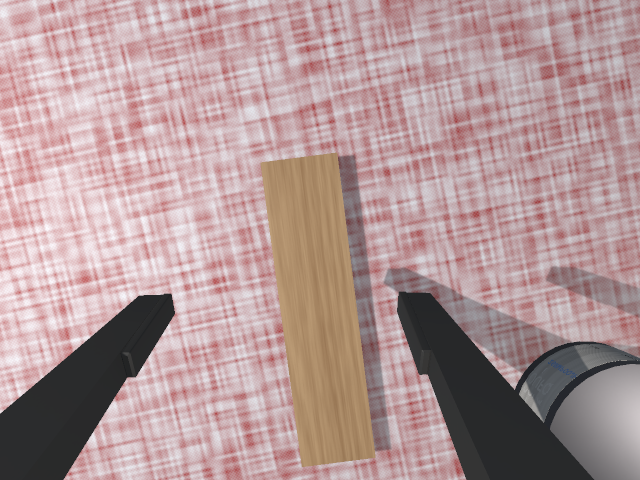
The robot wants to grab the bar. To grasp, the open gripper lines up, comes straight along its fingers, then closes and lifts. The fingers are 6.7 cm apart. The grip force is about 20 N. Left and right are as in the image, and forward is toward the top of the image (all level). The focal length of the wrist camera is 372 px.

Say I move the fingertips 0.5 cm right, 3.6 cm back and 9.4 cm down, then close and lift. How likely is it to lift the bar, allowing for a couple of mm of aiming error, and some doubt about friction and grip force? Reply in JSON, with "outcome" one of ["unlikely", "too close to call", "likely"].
{"outcome": "likely"}

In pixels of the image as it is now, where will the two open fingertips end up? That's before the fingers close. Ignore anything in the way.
(250, 330) and (370, 329)

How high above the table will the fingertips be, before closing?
0.8 cm
